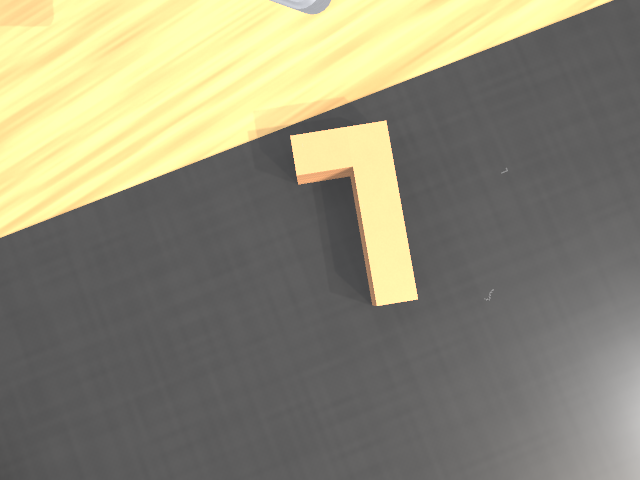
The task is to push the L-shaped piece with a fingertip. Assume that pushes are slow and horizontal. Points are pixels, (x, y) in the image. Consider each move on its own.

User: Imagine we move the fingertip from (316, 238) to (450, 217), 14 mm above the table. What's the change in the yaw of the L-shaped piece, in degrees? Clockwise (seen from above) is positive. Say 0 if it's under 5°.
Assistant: -52

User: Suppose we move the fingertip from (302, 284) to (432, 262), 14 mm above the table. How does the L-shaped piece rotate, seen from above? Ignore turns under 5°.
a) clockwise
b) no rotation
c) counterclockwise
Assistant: c

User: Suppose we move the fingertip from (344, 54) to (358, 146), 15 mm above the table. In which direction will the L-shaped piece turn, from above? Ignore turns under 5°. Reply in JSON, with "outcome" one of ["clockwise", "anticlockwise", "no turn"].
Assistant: {"outcome": "no turn"}

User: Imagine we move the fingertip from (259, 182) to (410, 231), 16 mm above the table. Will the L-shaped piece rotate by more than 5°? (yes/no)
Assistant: yes

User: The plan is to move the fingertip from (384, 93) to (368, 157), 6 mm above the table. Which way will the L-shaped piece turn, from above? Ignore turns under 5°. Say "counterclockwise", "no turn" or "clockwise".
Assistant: no turn

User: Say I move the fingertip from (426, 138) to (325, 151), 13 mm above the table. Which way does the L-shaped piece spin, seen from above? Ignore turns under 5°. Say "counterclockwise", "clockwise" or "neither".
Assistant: counterclockwise

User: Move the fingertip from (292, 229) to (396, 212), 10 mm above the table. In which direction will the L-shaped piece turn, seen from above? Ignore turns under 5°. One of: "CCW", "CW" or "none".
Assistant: CCW

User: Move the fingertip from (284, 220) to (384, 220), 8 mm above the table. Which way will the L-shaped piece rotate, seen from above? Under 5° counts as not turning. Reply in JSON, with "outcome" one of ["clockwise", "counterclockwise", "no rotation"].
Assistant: {"outcome": "counterclockwise"}

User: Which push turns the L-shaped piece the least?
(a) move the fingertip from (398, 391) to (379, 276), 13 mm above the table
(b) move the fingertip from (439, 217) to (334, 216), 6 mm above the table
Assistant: (a)

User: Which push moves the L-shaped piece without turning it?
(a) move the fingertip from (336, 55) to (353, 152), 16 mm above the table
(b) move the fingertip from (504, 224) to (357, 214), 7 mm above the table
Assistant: (a)

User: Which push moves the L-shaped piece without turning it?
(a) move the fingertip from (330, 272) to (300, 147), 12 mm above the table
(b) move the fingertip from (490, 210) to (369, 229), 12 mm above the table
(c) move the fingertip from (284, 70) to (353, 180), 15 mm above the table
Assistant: (c)
